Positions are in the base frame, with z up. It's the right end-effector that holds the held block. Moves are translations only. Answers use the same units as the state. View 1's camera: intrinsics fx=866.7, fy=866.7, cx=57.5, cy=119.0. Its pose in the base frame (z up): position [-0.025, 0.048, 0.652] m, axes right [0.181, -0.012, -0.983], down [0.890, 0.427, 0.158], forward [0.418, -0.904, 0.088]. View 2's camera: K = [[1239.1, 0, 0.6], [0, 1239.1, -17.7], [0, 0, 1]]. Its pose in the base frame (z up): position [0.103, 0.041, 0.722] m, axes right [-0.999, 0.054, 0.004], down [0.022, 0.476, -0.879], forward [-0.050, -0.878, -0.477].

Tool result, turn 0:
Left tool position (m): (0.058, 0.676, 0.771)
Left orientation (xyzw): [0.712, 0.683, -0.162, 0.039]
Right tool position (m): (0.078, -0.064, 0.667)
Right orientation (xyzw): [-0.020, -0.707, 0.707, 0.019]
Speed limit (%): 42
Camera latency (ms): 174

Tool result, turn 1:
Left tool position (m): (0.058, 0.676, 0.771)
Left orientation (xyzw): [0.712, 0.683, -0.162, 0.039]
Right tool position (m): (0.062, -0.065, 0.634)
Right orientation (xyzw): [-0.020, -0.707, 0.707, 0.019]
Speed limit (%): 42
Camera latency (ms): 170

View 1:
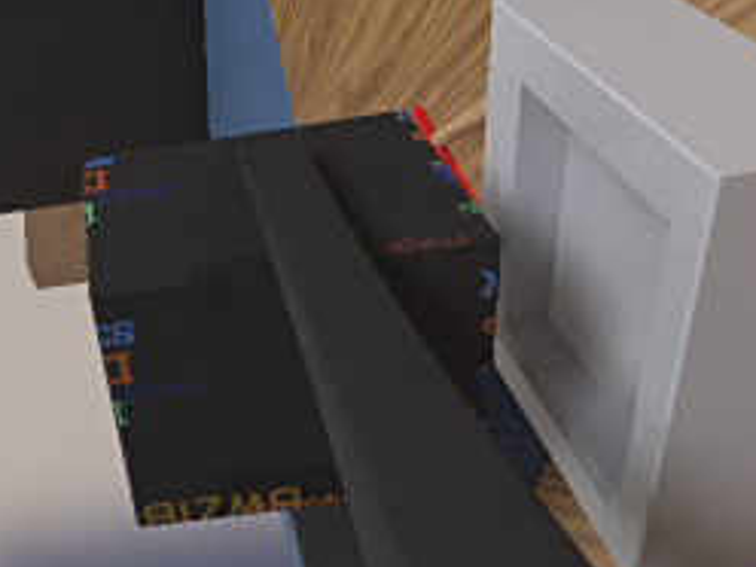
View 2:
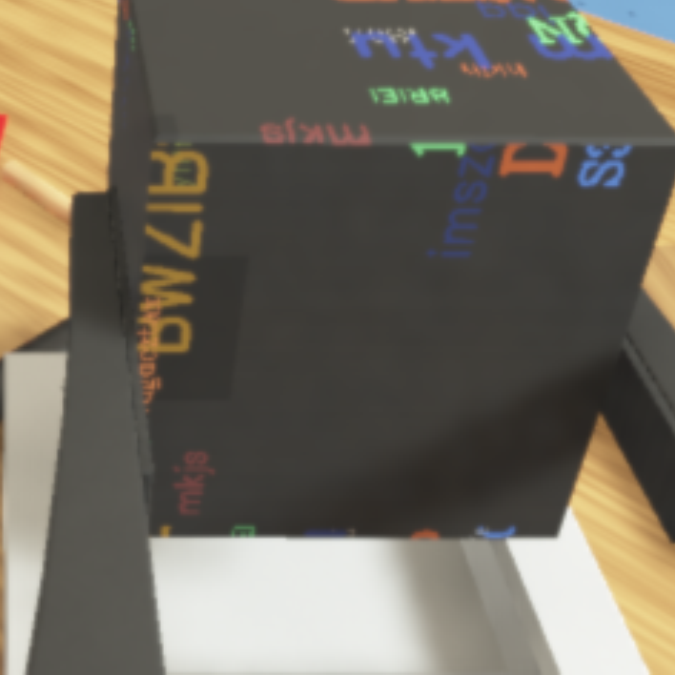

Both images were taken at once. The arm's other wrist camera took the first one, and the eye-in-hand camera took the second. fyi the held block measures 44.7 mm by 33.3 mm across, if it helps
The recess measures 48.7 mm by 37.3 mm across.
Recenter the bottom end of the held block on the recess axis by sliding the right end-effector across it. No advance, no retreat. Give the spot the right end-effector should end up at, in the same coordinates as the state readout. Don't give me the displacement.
(0.063, -0.064, 0.634)

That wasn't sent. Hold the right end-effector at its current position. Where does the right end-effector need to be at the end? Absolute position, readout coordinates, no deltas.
(0.062, -0.065, 0.634)

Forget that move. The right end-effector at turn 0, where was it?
(0.078, -0.064, 0.667)

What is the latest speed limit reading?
42%
